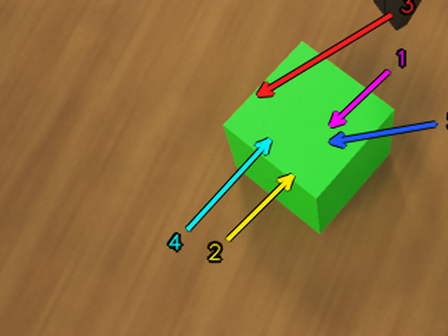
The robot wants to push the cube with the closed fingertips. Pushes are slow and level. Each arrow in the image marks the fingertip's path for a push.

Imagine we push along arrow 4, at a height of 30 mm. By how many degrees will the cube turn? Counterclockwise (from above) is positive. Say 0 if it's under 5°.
-17
